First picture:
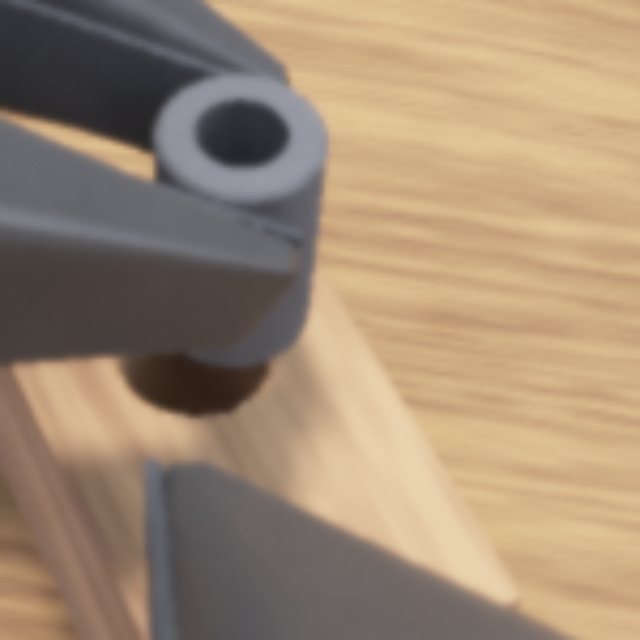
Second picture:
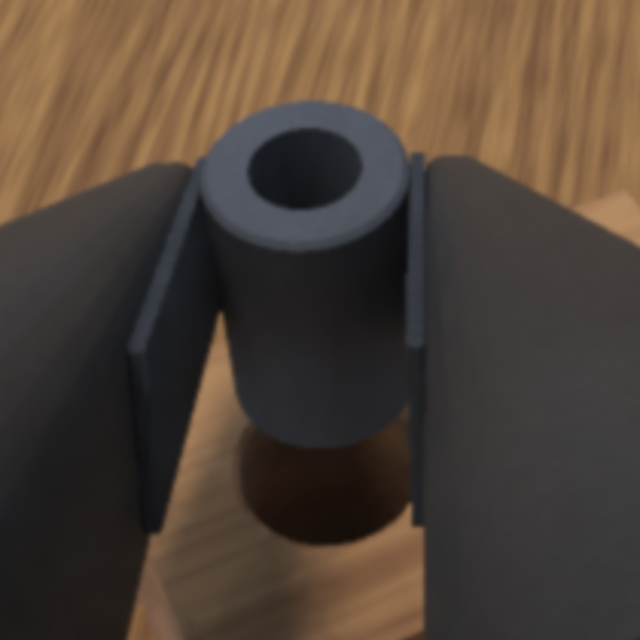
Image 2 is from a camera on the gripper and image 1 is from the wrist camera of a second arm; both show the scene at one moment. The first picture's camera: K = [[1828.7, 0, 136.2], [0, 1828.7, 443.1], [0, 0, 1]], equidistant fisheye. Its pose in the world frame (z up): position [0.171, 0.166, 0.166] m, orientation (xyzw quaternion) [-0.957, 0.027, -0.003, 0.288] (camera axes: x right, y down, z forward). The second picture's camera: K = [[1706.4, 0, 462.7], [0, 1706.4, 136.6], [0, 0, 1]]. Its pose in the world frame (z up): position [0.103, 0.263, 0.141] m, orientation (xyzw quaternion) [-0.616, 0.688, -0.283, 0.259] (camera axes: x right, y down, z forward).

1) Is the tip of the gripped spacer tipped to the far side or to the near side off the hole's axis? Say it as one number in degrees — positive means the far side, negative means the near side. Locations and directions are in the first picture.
0
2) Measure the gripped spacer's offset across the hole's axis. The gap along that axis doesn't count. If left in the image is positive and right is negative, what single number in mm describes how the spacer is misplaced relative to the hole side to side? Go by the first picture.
-3.3 mm
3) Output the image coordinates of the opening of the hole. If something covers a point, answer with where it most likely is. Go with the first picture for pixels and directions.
(194, 350)
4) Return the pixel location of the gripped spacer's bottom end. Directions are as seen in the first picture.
(232, 303)
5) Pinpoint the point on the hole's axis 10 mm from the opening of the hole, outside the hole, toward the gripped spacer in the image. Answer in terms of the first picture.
(196, 283)
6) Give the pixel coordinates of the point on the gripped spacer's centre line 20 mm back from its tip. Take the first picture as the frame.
(240, 151)
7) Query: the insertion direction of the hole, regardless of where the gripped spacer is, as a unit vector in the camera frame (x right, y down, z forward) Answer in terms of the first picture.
[0.01, 0.55, 0.83]
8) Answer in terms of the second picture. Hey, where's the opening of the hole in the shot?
(330, 462)
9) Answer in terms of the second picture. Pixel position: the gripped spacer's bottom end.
(325, 371)
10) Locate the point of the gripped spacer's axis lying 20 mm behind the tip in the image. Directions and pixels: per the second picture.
(307, 190)
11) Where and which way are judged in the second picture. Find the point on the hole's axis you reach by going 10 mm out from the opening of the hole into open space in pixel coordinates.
(322, 384)
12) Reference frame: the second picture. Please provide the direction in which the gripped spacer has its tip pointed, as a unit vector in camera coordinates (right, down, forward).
[0.01, 0.71, 0.70]
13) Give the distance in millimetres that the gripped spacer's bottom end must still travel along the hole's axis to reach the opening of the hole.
7.2 mm
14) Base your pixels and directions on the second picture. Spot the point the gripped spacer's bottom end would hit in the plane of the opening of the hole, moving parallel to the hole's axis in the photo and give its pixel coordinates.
(331, 427)
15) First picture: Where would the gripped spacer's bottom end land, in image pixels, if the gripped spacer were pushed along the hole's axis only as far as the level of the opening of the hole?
(229, 351)
